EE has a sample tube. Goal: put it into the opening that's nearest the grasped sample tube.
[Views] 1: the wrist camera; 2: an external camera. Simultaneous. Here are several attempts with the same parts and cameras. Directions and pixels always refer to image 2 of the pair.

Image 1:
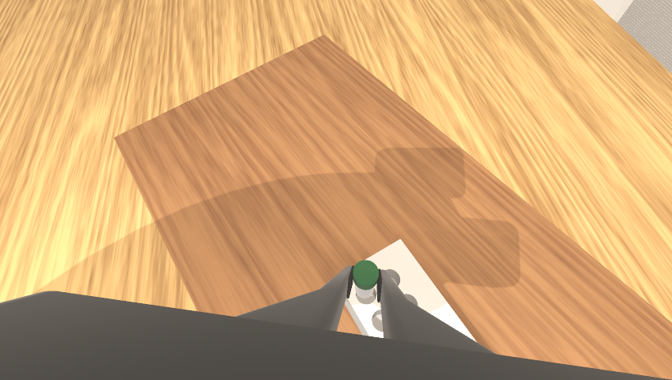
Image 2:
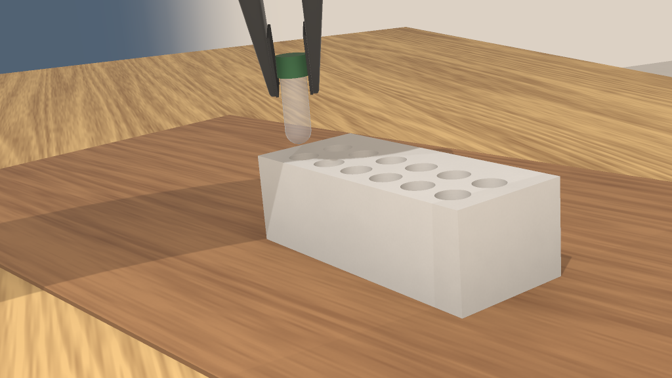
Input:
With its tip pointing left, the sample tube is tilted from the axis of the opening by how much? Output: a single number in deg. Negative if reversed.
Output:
0

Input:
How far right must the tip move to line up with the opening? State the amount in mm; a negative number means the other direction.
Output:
1

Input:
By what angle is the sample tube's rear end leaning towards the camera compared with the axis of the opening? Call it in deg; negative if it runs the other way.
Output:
0

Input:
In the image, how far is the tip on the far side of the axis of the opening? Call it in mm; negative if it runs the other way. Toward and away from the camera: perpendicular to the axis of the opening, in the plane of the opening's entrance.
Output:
0
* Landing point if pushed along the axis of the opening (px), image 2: (300, 156)
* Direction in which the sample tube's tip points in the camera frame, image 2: [0.08, 0.96, 0.28]
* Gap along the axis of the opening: 6 mm

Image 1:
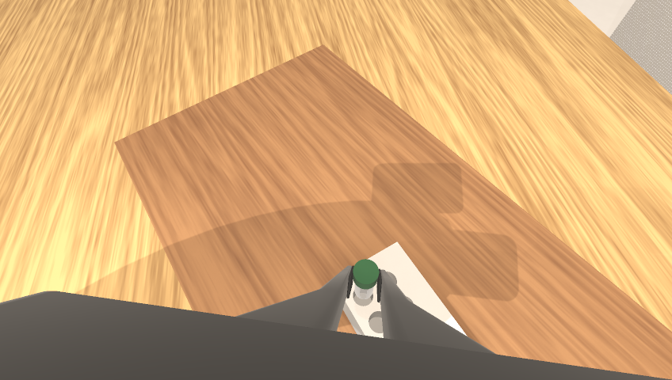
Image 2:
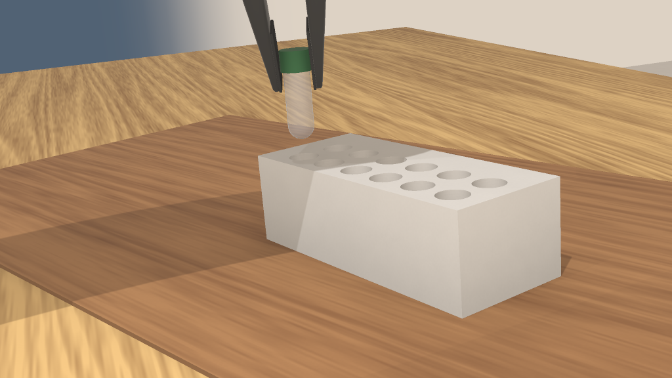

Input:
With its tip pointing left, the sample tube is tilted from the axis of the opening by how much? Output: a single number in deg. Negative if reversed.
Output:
0

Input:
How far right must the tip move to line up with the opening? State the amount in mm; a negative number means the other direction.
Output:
0

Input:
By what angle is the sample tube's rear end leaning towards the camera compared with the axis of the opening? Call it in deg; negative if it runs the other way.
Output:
0

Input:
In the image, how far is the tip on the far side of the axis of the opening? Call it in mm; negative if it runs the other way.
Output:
0
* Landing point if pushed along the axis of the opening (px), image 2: (303, 156)
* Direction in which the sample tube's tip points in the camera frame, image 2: [0.08, 0.96, 0.27]
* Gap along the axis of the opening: 8 mm

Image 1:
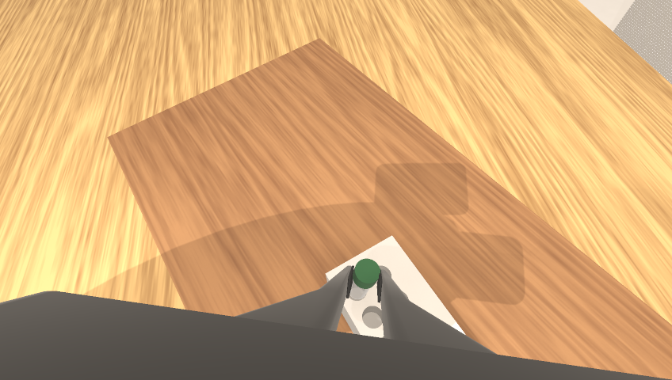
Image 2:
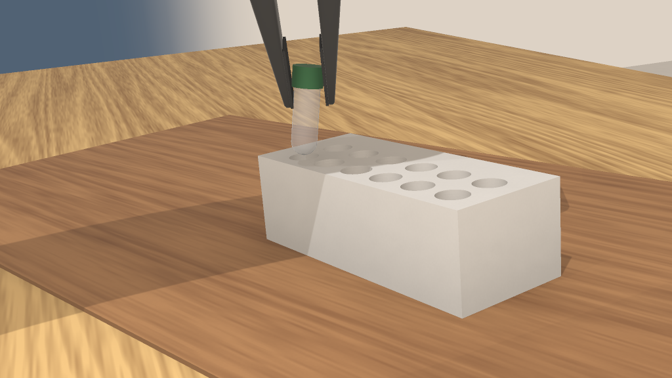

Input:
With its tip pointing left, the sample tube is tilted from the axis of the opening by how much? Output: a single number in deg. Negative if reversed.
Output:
8

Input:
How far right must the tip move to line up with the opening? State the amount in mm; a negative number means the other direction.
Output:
0

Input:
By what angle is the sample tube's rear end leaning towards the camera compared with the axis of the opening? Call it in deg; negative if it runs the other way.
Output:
-2

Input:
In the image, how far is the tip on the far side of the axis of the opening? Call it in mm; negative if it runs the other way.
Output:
-2
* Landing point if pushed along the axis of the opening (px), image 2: (303, 157)
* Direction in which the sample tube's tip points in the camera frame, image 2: [-0.06, 0.97, 0.24]
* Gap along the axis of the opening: 1 mm

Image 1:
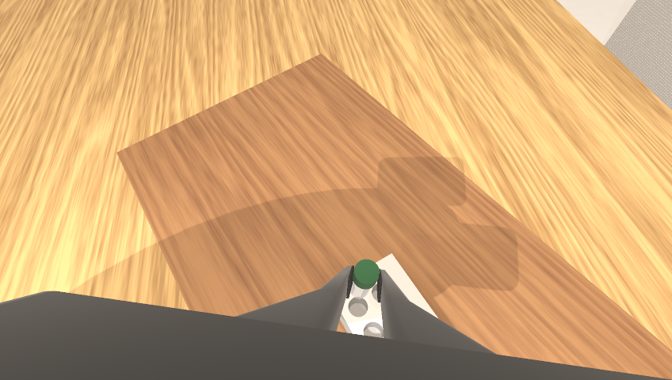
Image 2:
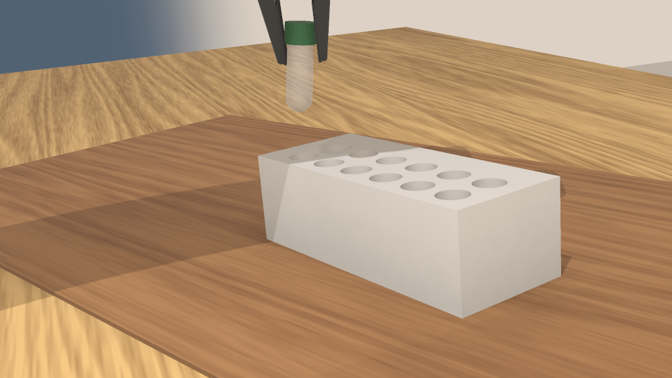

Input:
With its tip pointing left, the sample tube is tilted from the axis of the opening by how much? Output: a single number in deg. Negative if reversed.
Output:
6

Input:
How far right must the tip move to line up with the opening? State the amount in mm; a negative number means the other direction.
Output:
0

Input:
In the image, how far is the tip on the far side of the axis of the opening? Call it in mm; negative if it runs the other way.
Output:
5
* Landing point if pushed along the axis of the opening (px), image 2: (303, 154)
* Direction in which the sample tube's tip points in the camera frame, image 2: [-0.03, 0.96, 0.27]
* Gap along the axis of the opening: 19 mm

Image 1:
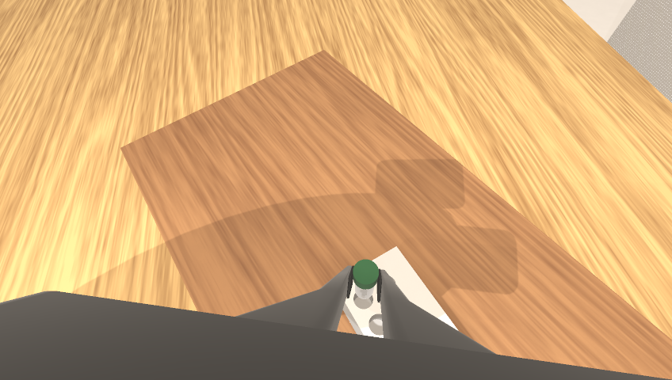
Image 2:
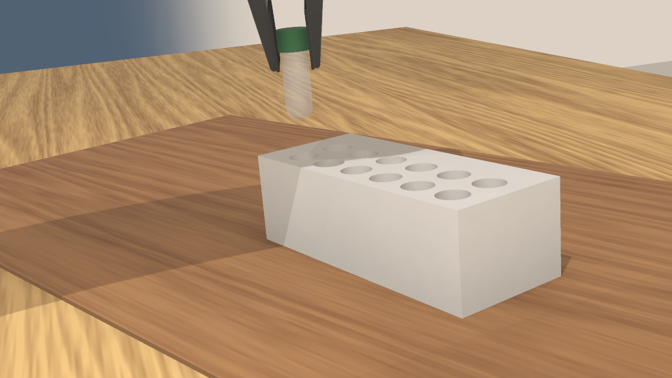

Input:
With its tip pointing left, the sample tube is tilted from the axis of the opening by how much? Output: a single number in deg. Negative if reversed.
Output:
0

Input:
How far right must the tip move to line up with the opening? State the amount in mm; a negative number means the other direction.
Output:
0

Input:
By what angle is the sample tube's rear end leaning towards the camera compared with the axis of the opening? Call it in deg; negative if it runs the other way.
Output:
0

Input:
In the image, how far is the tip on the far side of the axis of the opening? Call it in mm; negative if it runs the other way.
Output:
0
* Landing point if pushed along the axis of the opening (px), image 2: (303, 156)
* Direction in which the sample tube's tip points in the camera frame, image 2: [0.08, 0.96, 0.28]
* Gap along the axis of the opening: 17 mm
